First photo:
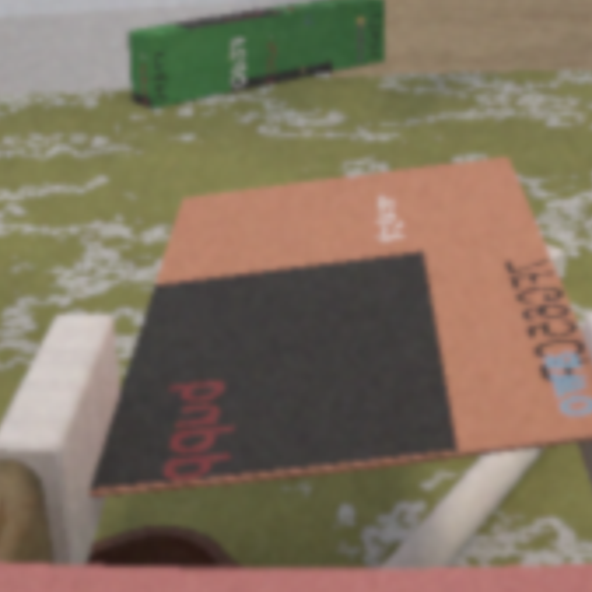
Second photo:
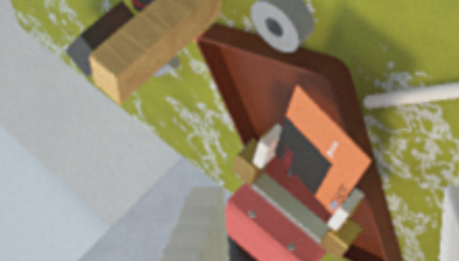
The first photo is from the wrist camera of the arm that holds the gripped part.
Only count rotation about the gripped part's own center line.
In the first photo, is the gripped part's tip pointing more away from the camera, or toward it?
away

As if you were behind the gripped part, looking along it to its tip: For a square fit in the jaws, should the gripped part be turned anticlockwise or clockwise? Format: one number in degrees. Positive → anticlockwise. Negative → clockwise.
-7

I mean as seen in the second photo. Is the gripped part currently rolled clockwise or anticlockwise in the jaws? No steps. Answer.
clockwise

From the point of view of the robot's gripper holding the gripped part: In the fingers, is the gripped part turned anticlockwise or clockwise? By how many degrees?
7° anticlockwise
